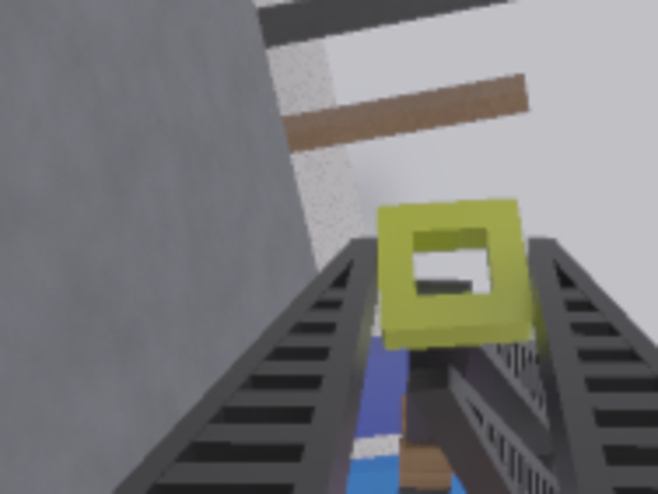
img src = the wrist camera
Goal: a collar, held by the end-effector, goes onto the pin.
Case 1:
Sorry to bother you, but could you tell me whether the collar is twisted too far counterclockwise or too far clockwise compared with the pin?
Counterclockwise

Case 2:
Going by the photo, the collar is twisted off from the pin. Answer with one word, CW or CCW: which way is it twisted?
CCW

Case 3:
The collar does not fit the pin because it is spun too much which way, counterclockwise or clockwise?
counterclockwise

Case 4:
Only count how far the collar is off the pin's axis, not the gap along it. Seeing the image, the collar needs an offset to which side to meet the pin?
The left

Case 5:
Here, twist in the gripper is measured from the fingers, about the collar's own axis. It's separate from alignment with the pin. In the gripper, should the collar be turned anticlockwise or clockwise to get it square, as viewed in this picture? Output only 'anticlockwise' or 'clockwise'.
clockwise
